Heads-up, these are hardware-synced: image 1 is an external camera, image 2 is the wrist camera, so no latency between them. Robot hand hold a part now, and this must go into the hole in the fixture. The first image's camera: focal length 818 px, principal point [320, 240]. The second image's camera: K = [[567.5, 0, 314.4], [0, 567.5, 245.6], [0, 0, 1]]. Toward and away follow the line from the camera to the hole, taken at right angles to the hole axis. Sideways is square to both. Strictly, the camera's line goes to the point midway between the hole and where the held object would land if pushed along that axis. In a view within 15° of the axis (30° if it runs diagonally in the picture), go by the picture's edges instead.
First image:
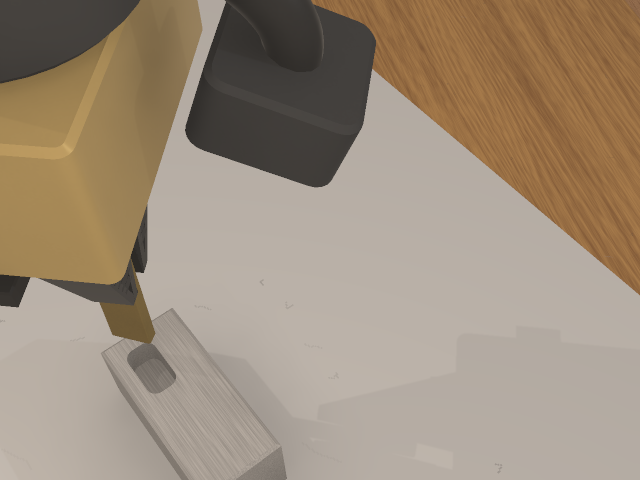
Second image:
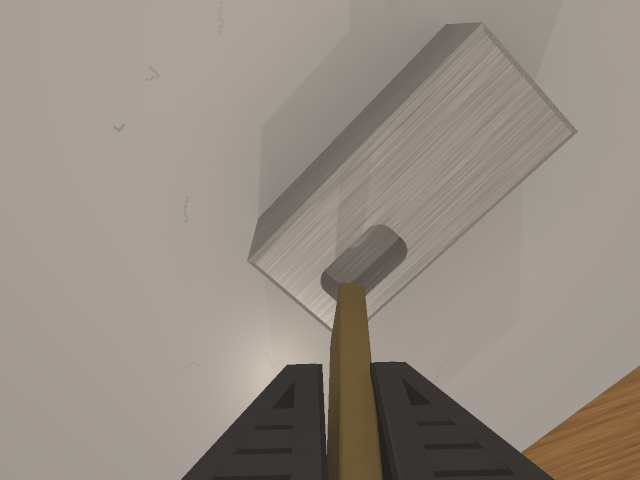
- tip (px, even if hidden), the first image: [134, 334]
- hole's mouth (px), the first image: [151, 367]
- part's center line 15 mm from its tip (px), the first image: [125, 311]
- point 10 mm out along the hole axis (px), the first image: [145, 355]
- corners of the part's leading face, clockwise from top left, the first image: [119, 326], [153, 334], [149, 343], [114, 334]
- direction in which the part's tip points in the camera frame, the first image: [0.02, 0.63, 0.77]
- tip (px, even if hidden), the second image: [347, 314]
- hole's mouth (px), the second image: [363, 266]
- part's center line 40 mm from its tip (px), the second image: [350, 443]
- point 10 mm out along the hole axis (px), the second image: [367, 283]
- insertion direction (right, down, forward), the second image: [-0.01, -0.35, 0.94]
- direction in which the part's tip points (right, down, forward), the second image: [0.04, -0.35, 0.93]
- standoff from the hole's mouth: 15 mm
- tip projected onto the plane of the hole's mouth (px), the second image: [342, 284]
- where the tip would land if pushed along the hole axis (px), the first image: [142, 355]
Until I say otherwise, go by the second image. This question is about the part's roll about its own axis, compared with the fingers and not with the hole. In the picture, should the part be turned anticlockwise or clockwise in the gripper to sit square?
anticlockwise
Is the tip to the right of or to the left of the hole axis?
left
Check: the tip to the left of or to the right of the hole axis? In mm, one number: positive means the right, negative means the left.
-6
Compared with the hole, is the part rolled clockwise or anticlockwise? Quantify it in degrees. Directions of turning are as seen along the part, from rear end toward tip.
anticlockwise, 37 degrees
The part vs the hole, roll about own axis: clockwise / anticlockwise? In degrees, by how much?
anticlockwise, 37 degrees
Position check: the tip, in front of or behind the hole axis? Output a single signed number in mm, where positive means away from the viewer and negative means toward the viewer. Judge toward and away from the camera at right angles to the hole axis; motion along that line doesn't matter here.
4
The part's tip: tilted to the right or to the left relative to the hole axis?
right
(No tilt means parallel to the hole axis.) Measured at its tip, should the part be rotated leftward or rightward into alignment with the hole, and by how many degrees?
Leftward, 3°
